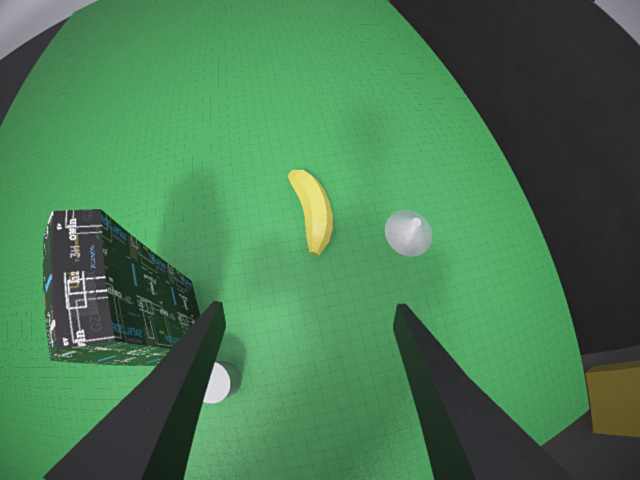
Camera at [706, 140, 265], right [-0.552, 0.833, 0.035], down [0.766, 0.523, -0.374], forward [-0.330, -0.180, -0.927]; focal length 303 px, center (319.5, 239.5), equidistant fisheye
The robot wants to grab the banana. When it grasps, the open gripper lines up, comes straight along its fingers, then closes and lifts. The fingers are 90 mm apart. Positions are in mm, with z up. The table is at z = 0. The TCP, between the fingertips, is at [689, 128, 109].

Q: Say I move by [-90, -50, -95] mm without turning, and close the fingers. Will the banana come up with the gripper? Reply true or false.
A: true

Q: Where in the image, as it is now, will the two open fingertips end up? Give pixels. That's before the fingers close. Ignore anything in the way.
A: [270, 217] and [367, 218]

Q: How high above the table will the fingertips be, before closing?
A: 14 mm

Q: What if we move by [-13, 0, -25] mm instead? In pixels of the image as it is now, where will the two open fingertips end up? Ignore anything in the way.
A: [248, 301] and [394, 303]

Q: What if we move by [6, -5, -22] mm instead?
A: [221, 322] and [372, 325]

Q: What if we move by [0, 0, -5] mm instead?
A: [226, 314] and [392, 316]

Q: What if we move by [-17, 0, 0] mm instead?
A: [243, 288] and [409, 289]

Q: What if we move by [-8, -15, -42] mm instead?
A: [231, 299] and [365, 302]

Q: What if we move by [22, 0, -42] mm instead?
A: [222, 348] and [360, 352]

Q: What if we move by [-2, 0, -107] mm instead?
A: [259, 328] and [362, 329]

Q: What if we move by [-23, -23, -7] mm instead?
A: [222, 259] and [377, 261]
